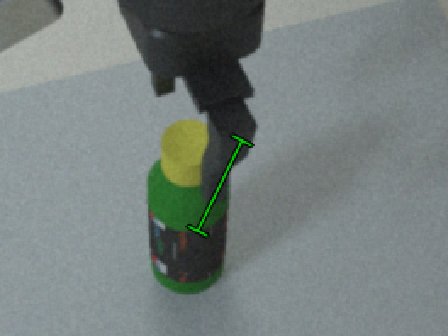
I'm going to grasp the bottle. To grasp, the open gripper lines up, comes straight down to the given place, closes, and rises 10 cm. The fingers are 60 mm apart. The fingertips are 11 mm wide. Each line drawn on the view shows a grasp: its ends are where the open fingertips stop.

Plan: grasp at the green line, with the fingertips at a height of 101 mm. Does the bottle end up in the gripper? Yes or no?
No
